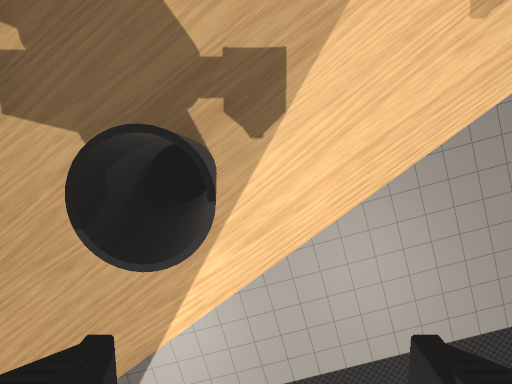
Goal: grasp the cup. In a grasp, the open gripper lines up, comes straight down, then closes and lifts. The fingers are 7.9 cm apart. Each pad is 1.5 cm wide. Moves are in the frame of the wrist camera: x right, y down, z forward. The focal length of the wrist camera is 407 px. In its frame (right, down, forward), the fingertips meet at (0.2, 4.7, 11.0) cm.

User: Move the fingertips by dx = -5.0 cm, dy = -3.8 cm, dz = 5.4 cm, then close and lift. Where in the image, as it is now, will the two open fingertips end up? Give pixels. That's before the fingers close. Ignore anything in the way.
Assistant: (38, 212) and (233, 211)

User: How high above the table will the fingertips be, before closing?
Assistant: 9.6 cm

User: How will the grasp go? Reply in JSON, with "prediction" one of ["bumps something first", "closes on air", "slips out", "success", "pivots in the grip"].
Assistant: {"prediction": "closes on air"}
